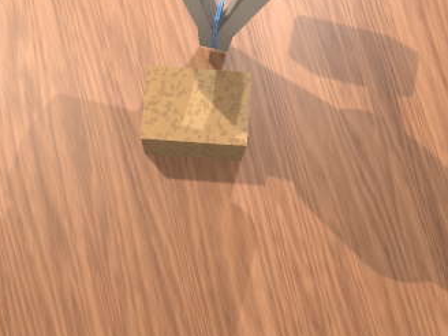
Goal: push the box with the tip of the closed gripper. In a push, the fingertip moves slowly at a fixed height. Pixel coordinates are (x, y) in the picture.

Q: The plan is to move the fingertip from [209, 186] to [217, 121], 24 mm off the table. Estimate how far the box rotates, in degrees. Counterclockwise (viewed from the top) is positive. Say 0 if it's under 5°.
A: 15

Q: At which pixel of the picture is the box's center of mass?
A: [196, 114]
